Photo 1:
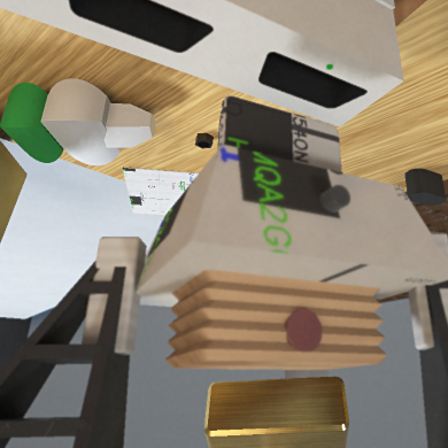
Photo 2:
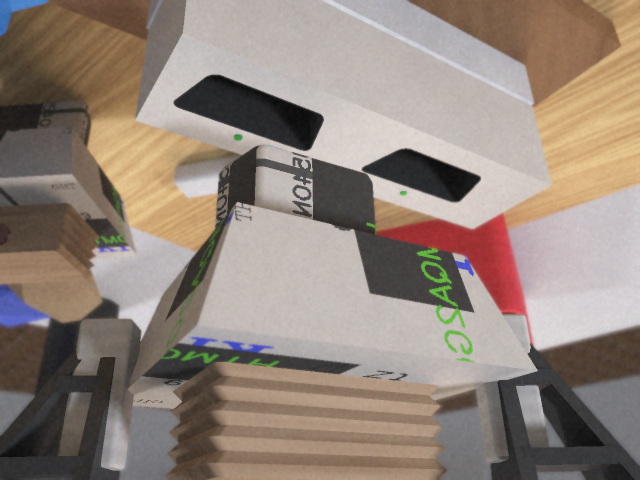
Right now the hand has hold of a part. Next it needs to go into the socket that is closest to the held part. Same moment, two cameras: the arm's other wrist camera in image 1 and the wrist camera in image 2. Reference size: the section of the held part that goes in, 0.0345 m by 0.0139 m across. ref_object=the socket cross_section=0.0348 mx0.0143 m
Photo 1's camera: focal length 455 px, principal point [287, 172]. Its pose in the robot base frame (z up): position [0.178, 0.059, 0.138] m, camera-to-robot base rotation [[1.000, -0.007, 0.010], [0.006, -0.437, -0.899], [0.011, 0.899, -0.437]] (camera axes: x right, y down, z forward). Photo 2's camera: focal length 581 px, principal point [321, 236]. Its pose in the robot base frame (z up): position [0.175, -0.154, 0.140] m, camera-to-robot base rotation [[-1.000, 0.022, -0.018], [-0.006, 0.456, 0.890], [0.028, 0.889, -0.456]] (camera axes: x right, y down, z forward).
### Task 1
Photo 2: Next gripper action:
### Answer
Roll the part 4 degrees clockwise, as seen from its rear end. Move the part 10.3 mm left and 2.0 mm towards the camera. Then push it straight in.
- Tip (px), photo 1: [274, 123]
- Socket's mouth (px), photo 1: [309, 84]
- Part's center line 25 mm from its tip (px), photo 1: [275, 207]
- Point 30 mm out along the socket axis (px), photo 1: [312, 176]
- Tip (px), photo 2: [304, 174]
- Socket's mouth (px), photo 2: [257, 113]
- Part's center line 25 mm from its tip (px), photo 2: [304, 282]
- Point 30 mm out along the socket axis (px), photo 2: [253, 232]
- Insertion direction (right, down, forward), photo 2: [-0.03, -0.89, 0.46]
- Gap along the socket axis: 14.9 mm
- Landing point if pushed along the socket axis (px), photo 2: [303, 120]
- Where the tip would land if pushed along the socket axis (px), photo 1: [274, 79]
